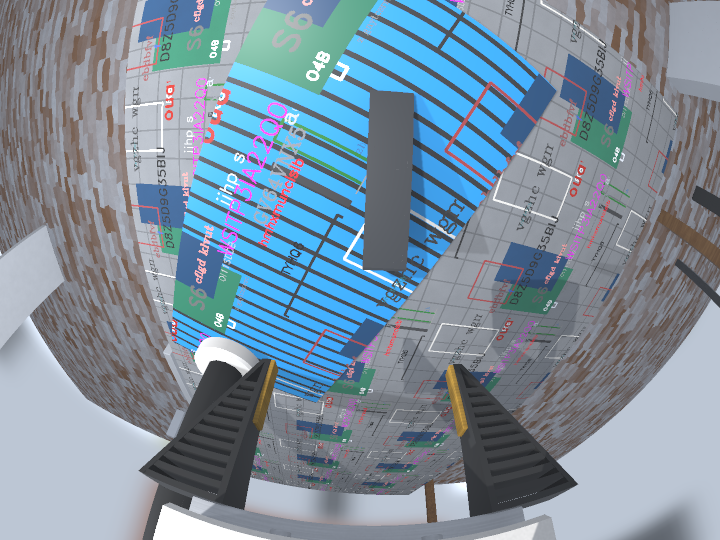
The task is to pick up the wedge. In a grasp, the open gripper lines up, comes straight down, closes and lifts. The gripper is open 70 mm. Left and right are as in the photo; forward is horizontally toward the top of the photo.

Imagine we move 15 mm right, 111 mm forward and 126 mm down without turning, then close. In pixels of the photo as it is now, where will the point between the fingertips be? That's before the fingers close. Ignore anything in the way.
[388, 84]

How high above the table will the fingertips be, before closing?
11 mm

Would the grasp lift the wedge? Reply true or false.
false

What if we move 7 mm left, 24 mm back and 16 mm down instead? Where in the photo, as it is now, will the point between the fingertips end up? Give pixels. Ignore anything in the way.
[347, 373]

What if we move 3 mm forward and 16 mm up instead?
[360, 399]

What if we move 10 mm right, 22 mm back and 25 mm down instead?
[381, 358]

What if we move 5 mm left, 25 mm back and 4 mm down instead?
[350, 394]

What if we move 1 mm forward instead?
[361, 369]

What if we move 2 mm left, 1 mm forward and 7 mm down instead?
[356, 356]

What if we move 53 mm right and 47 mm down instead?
[461, 299]

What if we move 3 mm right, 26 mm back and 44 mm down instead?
[369, 337]
